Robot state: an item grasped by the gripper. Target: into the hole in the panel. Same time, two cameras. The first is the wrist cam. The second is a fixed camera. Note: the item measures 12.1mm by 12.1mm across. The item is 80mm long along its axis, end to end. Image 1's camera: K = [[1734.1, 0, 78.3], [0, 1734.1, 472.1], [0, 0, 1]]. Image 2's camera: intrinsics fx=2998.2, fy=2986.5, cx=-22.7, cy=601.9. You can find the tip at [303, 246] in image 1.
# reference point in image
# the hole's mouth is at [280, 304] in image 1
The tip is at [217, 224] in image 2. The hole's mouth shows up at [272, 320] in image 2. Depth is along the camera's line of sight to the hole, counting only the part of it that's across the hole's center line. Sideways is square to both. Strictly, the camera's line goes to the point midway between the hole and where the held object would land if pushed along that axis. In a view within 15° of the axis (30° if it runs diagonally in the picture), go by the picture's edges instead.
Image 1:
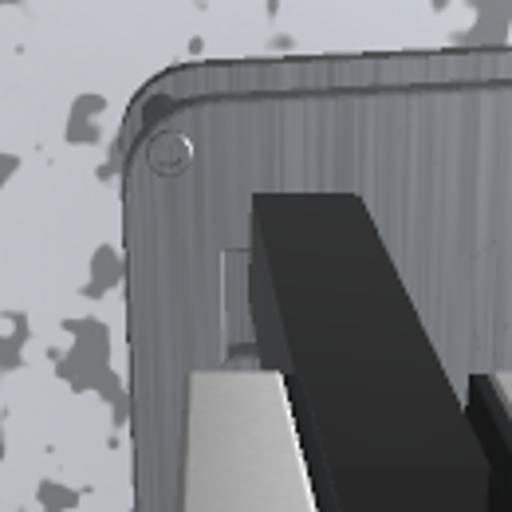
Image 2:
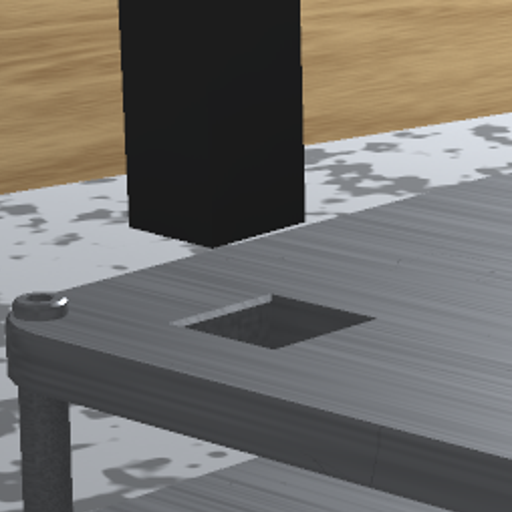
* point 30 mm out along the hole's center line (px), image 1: [310, 388]
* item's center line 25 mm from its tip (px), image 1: [324, 312]
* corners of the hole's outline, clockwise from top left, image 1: [224, 254], [335, 248], [334, 354], [226, 359]
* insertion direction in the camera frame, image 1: [0.00, -0.38, 0.93]
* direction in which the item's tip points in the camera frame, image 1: [0.04, -0.39, 0.92]
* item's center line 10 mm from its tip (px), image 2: [213, 123]
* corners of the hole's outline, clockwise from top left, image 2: [175, 323], [271, 295], [370, 318], [274, 347]
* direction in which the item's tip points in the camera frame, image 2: [0.07, 0.92, 0.38]
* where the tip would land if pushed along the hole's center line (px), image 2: [218, 301]
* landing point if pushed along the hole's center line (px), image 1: [295, 229]
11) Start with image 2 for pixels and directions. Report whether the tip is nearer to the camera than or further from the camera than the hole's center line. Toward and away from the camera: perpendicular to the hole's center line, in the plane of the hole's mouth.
further
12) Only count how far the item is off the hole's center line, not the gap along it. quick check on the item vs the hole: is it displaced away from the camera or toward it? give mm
away from the camera, 7.8 mm
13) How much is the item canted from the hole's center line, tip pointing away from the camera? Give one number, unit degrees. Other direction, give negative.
2
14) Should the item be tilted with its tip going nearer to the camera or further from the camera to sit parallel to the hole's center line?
nearer
